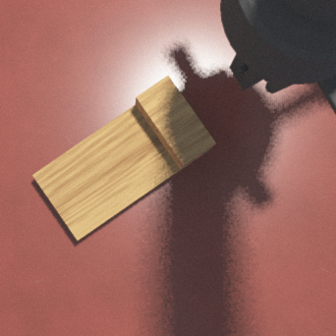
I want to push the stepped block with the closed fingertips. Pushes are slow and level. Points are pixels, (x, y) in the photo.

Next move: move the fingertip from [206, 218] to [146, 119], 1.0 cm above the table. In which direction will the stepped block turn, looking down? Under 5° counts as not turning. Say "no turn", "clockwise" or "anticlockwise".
anticlockwise
